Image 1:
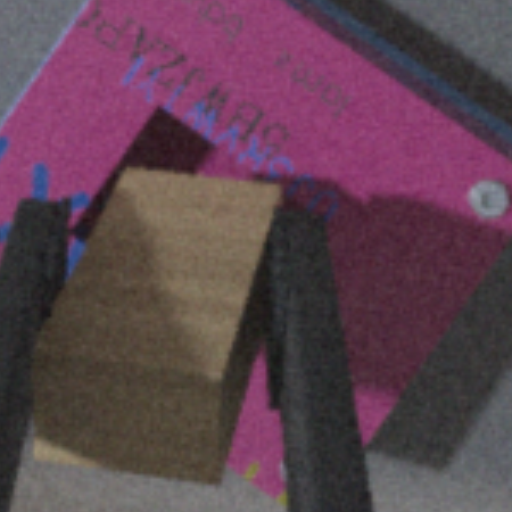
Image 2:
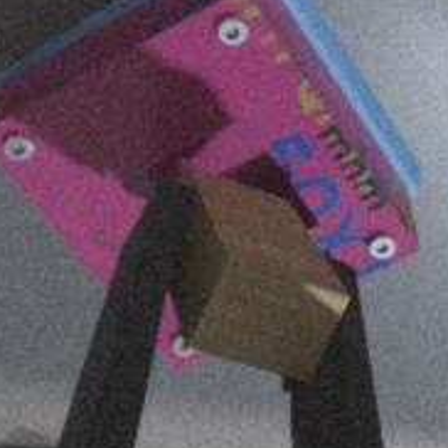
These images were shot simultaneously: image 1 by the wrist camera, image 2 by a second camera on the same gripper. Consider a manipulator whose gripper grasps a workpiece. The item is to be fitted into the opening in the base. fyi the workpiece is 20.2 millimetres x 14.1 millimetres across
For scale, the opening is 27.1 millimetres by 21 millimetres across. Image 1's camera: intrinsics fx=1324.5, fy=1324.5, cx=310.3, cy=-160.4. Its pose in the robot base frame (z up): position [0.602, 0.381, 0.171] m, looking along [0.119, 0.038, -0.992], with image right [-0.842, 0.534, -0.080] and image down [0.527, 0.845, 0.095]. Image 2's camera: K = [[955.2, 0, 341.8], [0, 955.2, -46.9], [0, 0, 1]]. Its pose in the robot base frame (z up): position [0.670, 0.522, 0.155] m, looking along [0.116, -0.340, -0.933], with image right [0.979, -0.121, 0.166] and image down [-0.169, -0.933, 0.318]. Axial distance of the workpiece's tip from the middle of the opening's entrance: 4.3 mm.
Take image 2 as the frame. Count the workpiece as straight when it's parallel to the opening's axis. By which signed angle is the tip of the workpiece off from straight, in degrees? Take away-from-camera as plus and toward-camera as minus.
+14°

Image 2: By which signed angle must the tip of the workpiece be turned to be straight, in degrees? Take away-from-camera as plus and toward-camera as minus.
-14°

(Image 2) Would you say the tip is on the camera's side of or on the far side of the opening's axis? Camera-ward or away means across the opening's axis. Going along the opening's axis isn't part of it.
far side

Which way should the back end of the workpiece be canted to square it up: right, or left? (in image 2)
It should be canted left.

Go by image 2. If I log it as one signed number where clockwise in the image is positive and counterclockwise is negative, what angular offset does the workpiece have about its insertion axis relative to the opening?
-31°

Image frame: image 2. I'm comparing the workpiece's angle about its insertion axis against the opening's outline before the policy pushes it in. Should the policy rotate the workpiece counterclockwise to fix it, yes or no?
No.
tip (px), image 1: (203, 223)
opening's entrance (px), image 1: (196, 227)
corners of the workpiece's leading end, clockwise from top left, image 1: (127, 166), (281, 184), (278, 279), (127, 260)
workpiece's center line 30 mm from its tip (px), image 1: (140, 380)
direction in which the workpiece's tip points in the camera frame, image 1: [0.15, -0.29, 0.94]
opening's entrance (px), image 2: (233, 197)
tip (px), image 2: (222, 218)
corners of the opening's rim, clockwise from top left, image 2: (143, 170), (243, 117), (320, 224), (224, 272)
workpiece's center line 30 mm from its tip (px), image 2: (260, 302)
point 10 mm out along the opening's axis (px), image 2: (231, 233)
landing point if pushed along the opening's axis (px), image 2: (223, 203)
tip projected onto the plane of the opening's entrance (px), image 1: (206, 213)
